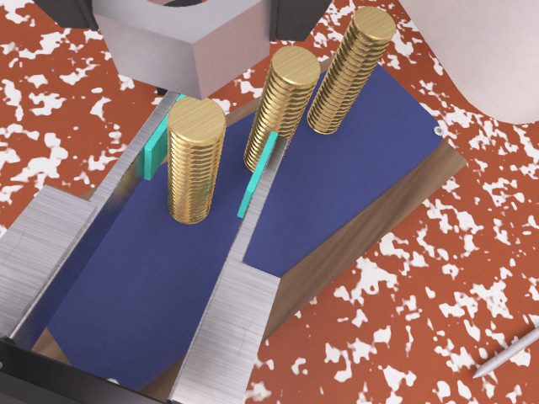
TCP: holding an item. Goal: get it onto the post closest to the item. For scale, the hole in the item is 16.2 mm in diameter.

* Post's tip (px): (197, 117)
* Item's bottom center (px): (190, 32)
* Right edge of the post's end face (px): (224, 120)
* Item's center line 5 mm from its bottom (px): (186, 10)
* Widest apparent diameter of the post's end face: 55 px
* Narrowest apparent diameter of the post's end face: 44 px
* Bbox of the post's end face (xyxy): [169, 95, 224, 140]
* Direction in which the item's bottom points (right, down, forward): [-0.05, 0.37, 0.93]
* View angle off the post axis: 36°
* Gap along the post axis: 38 mm
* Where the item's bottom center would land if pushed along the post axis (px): (184, 147)
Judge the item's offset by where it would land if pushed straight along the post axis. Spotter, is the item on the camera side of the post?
Yes
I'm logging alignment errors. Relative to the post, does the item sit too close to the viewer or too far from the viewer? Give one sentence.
It sits too close to the viewer.
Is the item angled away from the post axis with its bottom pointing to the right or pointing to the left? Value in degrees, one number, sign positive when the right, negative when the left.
9
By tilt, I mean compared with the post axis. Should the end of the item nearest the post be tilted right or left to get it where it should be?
left
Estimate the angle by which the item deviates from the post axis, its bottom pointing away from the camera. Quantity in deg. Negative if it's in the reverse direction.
4
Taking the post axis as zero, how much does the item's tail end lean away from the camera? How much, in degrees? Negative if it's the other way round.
-4
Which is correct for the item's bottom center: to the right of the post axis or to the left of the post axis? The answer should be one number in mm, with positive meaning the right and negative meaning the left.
-3
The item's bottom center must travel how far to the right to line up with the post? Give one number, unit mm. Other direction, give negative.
3
